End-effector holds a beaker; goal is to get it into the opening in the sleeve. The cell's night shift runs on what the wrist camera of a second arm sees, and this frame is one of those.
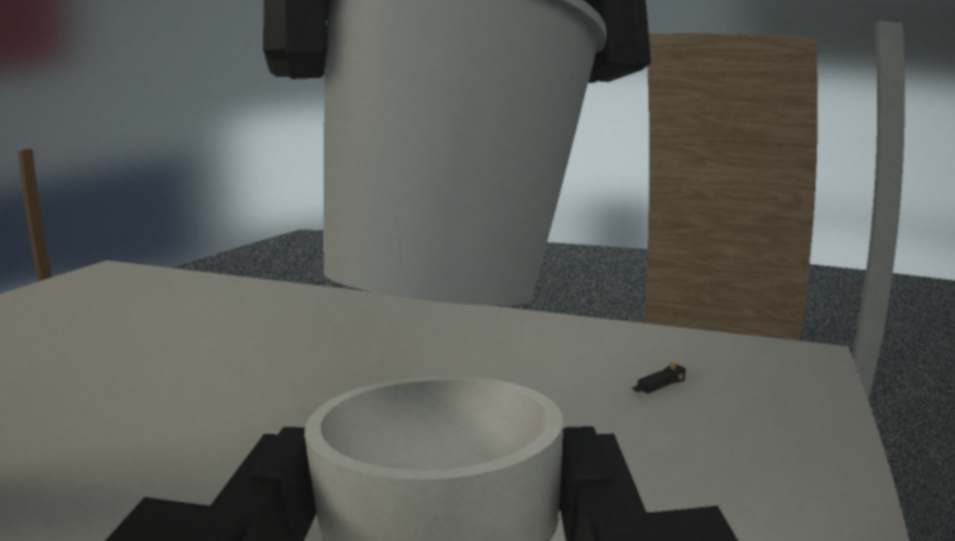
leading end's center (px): [428, 283]
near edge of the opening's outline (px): [436, 469]
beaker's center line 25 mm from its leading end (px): [443, 163]
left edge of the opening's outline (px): [322, 420]
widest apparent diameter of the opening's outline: 226 px
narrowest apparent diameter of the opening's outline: 89 px
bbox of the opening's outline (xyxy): [321, 380, 546, 469]
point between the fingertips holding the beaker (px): [463, 66]
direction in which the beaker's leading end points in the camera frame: [-0.13, 0.98, 0.15]
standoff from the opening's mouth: 30 mm
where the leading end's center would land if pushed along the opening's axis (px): [434, 419]
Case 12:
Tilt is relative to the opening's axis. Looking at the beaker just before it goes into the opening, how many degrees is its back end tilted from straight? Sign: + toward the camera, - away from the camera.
-2°
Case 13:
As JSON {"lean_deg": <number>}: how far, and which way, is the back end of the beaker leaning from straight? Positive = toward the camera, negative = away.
{"lean_deg": -2}
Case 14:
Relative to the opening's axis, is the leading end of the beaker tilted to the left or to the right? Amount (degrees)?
left, 9 degrees
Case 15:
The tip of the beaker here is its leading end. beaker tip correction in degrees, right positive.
9
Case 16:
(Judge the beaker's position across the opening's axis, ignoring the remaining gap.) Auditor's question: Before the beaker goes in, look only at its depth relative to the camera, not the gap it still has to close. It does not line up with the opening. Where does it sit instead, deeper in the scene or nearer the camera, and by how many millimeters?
Nearer the camera, 1 mm
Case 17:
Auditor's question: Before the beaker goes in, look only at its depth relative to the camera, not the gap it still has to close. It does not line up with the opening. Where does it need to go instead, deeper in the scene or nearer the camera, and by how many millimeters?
Deeper in the scene, 1 mm
